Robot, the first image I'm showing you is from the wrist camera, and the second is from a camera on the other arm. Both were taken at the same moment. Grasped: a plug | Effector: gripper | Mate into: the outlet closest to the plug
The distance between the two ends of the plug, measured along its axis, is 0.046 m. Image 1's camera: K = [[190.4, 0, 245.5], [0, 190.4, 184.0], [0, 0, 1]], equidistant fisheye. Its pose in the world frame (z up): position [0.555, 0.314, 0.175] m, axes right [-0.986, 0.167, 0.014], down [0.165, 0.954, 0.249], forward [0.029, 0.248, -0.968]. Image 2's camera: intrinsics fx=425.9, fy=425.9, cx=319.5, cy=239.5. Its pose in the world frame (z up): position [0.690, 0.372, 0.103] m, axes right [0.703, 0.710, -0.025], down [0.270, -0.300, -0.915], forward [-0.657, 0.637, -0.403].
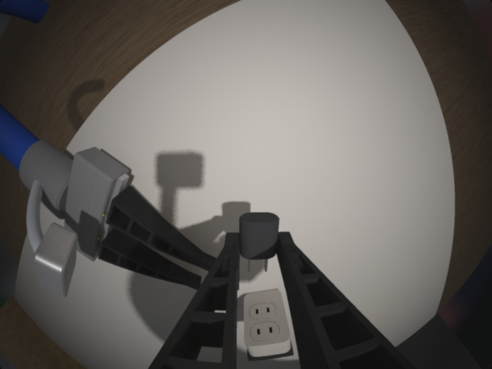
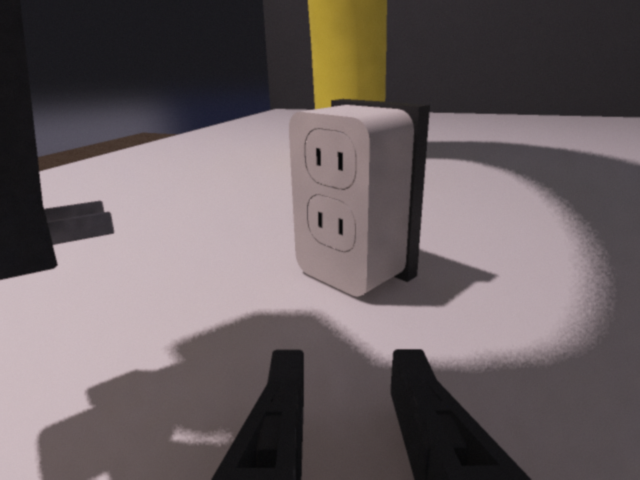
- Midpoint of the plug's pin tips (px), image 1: (257, 269)
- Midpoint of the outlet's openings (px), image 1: (264, 330)
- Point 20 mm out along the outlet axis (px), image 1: (262, 321)
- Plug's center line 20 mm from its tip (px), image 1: (258, 249)
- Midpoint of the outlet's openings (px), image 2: (329, 159)
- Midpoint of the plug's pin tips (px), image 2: (108, 216)
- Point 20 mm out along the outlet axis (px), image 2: (293, 168)
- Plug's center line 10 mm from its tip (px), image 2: (69, 222)
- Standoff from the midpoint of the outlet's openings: 89.0 mm
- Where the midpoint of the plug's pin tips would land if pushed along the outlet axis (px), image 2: (322, 161)
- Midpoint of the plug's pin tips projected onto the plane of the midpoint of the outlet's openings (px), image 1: (268, 329)

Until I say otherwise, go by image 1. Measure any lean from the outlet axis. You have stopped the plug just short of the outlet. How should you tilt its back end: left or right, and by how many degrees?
Left, 10°

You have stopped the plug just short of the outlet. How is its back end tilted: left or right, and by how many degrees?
Right, 10°

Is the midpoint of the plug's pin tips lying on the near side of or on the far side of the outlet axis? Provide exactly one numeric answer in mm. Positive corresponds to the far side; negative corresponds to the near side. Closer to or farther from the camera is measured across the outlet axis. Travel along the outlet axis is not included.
1.2

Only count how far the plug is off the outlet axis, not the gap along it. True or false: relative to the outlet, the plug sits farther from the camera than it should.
True

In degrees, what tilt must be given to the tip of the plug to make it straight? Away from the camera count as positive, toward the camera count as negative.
-3°

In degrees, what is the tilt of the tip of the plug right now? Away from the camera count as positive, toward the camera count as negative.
+3°

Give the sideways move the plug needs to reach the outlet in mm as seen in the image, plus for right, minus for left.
-4.3 mm

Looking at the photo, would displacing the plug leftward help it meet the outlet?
Yes
